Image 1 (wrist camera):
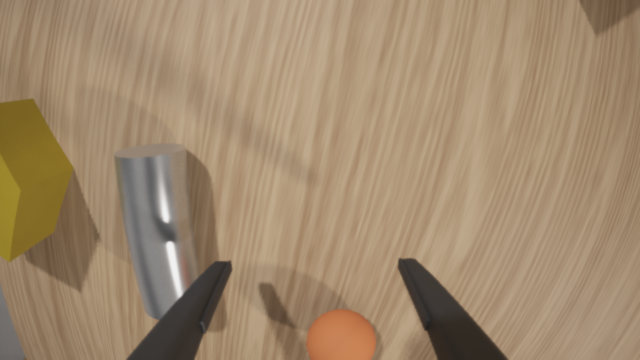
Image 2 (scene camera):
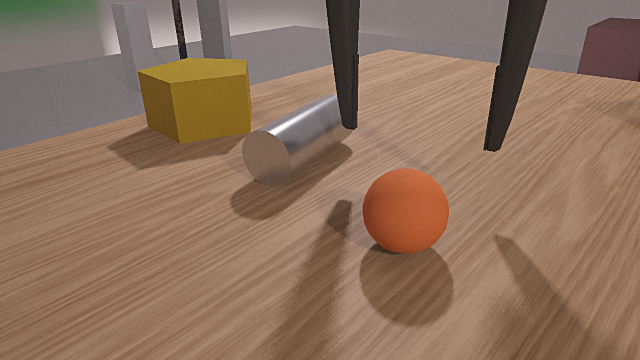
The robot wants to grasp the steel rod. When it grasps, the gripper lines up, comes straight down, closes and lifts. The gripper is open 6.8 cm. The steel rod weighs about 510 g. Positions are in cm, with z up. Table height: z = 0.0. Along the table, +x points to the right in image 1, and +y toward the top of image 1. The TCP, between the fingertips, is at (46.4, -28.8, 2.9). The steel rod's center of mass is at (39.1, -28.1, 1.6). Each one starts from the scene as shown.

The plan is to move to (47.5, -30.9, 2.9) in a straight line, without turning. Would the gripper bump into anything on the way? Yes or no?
No

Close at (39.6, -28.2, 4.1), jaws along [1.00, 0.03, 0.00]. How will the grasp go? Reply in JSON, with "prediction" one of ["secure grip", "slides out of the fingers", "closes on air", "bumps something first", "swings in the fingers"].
{"prediction": "closes on air"}

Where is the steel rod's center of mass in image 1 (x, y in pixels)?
(159, 233)
